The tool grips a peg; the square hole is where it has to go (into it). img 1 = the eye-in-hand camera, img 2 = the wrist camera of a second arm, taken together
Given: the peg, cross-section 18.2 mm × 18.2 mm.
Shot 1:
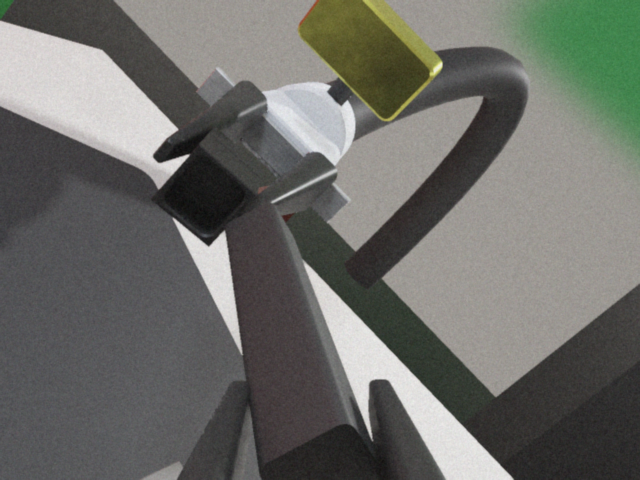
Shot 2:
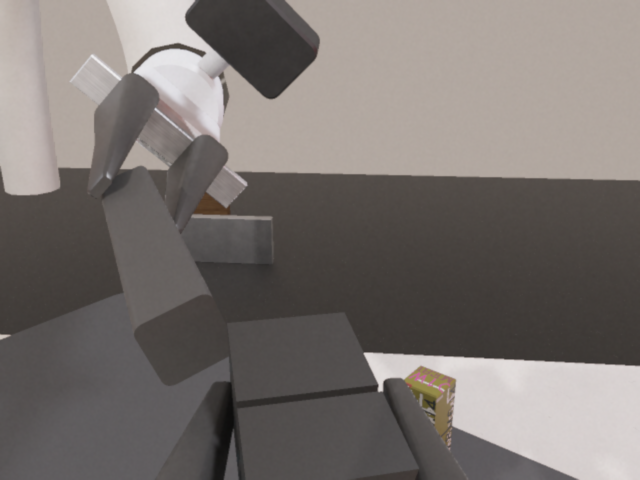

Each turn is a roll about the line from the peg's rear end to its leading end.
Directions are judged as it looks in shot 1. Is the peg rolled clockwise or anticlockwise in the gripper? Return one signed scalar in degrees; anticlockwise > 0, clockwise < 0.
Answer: 26

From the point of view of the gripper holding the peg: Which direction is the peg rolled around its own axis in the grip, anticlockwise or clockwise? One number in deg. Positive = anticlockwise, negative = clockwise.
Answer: 26

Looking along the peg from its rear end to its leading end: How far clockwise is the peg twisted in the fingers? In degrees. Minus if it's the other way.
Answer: -26

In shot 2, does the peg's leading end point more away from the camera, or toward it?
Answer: Toward

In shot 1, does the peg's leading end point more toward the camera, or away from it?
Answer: Away
